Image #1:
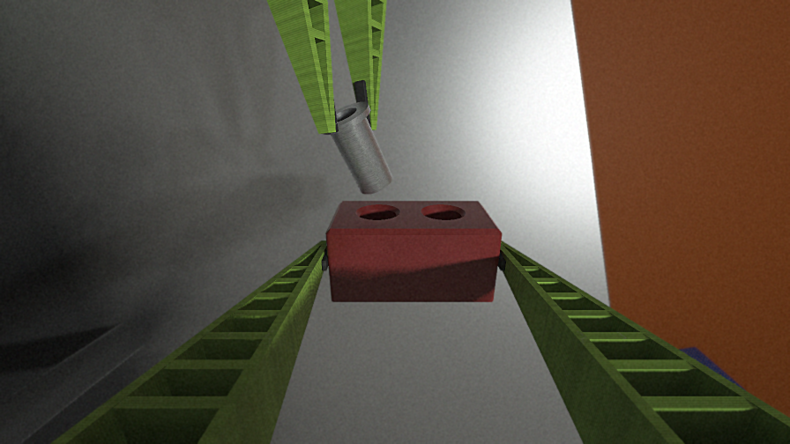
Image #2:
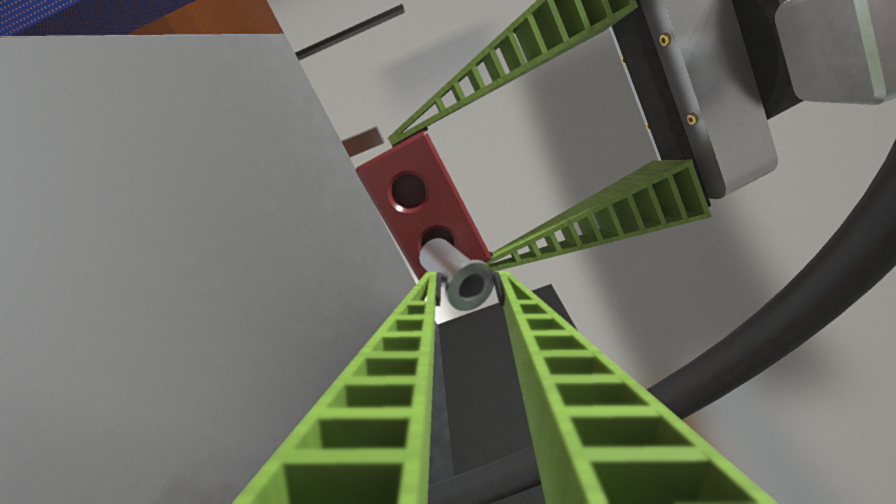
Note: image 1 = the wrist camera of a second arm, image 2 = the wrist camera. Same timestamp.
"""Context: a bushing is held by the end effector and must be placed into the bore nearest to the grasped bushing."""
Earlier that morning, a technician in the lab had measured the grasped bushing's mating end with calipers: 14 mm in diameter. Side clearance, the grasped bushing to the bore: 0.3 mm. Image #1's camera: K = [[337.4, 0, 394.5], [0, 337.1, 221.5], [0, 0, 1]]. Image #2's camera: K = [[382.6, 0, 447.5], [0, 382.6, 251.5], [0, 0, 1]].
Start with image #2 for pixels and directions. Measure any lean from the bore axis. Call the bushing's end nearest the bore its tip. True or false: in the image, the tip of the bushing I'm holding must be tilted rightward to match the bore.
True
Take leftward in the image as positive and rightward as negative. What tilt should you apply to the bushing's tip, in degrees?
-23°
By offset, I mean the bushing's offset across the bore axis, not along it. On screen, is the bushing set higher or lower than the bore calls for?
lower
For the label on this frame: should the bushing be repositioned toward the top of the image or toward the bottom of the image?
Top
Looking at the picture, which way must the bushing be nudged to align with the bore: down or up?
Up
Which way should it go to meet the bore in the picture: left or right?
Right
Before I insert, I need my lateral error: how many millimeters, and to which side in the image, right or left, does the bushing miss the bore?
1.6 mm, left
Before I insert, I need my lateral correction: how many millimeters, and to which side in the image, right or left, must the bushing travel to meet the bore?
1.6 mm, right
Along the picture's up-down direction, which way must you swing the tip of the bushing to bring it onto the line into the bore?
Downward
